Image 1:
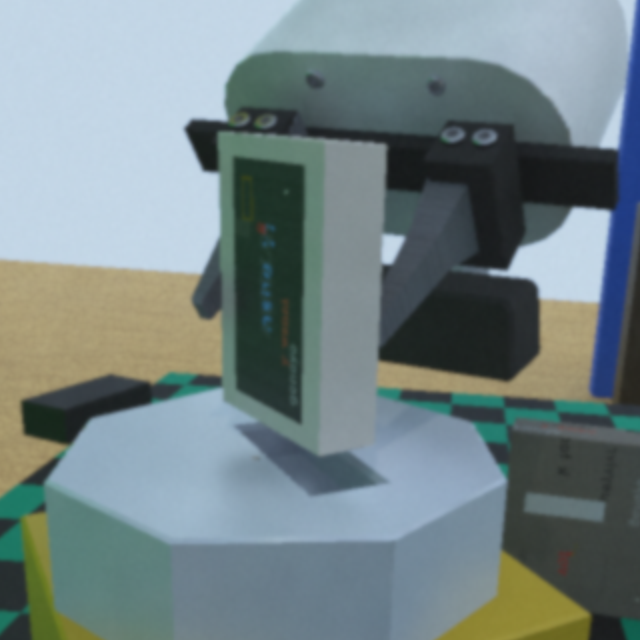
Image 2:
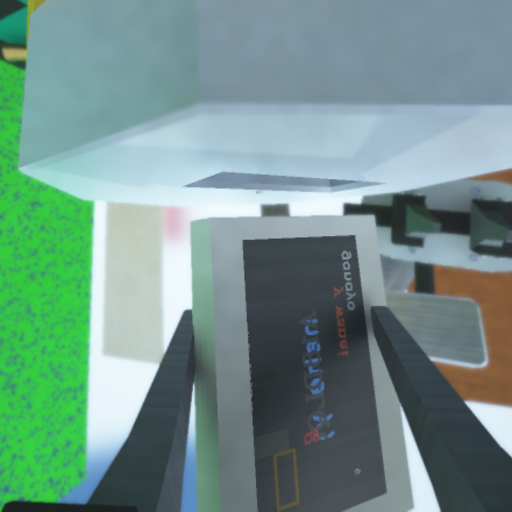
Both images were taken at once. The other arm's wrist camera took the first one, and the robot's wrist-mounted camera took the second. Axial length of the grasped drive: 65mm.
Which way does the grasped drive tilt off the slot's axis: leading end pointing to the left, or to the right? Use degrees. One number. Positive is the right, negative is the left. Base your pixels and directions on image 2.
0

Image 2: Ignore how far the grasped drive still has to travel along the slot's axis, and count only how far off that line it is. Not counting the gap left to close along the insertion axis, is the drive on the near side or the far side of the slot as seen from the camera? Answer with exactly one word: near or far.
far

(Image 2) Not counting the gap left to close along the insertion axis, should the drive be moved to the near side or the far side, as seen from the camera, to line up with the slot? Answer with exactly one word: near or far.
near

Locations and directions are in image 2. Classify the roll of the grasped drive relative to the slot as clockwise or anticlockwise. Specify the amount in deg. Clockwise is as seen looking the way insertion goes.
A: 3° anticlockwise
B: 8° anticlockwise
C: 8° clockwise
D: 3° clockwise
B

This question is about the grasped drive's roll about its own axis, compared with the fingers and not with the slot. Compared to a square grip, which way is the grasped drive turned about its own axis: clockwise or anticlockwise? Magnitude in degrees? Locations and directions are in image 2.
28° clockwise

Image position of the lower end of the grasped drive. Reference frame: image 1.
(294, 422)

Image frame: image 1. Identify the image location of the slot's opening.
(305, 451)

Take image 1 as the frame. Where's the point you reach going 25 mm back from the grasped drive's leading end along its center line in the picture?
(295, 318)

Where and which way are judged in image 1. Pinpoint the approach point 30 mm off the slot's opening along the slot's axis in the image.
(307, 330)

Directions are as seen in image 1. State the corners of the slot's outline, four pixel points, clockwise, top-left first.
(239, 426), (299, 419), (382, 481), (313, 493)

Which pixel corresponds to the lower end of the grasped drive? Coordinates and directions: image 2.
(283, 217)

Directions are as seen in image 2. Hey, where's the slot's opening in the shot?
(289, 184)

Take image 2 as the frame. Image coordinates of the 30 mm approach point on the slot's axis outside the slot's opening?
(300, 311)

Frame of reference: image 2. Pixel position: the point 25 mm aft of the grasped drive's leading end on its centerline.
(292, 323)

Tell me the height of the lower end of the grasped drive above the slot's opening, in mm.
8

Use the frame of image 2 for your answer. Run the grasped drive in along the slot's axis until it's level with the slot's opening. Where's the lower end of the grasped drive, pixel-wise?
(281, 186)

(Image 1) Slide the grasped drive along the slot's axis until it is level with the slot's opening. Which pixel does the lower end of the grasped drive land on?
(293, 453)

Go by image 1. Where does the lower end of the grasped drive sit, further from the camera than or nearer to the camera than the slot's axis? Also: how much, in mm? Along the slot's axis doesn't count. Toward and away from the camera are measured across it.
1 mm nearer

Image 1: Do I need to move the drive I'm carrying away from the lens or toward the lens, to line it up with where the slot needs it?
I need to move it away from the lens.
